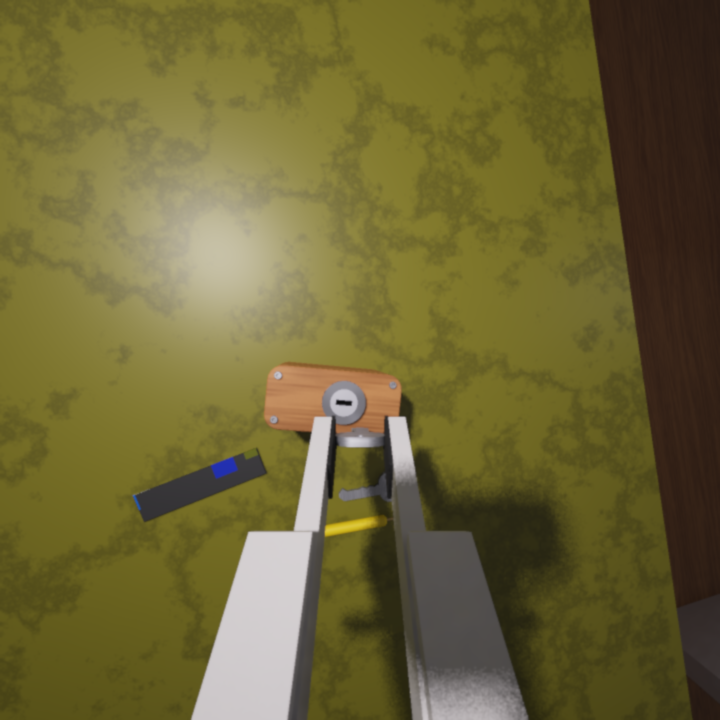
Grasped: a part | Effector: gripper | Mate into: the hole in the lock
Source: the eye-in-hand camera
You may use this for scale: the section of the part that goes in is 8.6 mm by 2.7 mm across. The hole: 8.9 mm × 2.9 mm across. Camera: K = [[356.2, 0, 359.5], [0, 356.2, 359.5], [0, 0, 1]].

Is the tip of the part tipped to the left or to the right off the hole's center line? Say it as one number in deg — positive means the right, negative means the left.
+8
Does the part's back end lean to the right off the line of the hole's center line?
no
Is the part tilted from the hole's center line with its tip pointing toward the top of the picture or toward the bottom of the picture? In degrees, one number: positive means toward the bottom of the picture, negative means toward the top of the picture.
+8
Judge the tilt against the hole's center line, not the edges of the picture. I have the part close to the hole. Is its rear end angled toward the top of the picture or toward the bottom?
Top
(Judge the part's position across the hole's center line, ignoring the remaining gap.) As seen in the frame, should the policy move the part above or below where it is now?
Above
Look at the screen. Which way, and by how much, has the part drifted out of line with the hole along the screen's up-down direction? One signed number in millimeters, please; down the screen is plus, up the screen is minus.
+14.2 mm
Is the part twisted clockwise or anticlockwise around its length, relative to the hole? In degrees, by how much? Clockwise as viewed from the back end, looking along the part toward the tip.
anticlockwise, 5°
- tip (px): (359, 430)
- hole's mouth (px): (344, 402)
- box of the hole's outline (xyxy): [335, 399, 352, 406]
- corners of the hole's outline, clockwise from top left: (336, 399), (352, 400), (351, 406), (335, 404)
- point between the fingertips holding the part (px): (360, 431)
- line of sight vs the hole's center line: 10°
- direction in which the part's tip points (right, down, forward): [0.00, 0.10, 1.00]
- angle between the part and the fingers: 34°
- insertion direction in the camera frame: [-0.14, -0.04, 0.99]
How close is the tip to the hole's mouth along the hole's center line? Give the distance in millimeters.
Unclear when looking along the axis: roughly 0 to 13 mm. A side view would help.
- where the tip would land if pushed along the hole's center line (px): (358, 428)
